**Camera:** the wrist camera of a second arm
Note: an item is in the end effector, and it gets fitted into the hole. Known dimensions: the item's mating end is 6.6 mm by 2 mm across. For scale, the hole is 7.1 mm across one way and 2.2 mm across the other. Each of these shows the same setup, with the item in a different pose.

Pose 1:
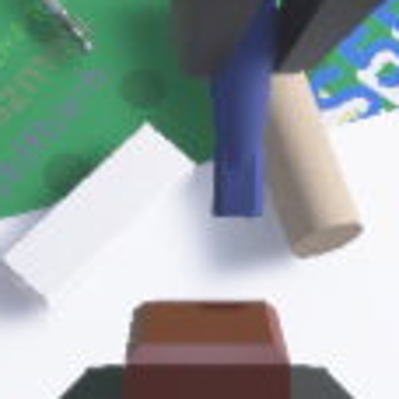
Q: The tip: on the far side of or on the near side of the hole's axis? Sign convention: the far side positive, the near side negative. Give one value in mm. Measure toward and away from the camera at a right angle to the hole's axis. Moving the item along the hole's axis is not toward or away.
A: 6.8
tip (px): [238, 217]
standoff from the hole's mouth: 10.2 mm

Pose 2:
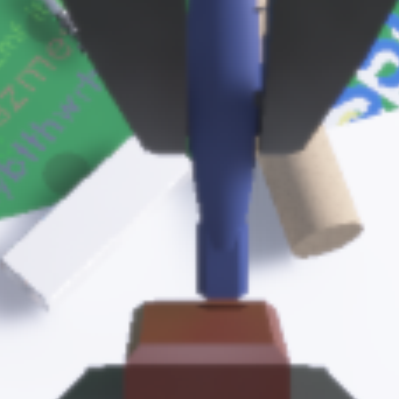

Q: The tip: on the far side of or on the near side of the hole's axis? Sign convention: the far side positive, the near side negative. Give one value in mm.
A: 0.0
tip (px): [222, 297]
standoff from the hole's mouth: 1.3 mm

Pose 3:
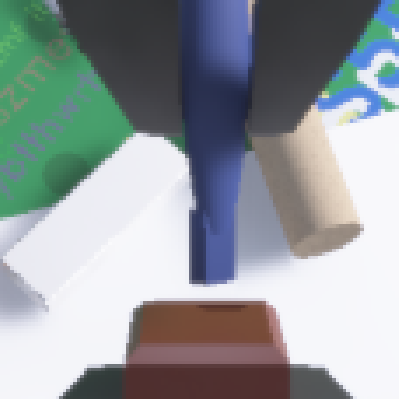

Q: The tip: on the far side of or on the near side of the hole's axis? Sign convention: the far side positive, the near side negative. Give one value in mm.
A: -4.0
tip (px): [216, 281]
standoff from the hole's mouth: 4.4 mm

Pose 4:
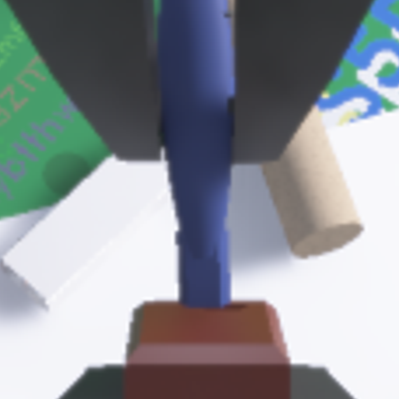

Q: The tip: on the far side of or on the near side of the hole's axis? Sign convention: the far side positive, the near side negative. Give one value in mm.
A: -1.6
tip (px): [204, 305]
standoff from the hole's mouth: 0.7 mm

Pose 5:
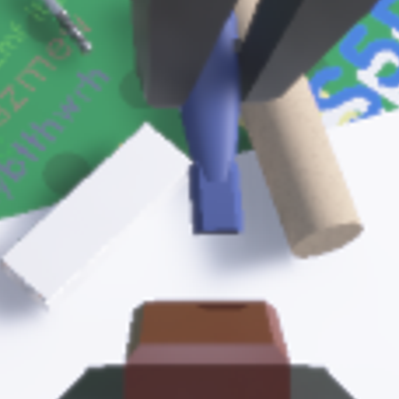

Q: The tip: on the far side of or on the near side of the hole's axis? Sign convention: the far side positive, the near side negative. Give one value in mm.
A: 1.6
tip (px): [219, 232]
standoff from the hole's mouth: 9.4 mm
